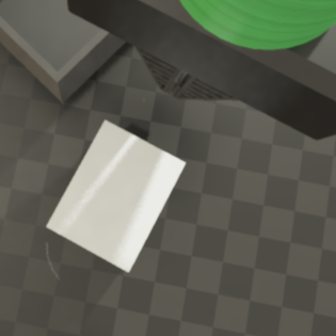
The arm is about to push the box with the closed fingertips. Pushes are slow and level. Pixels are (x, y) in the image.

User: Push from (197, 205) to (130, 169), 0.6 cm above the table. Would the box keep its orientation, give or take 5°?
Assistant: No.
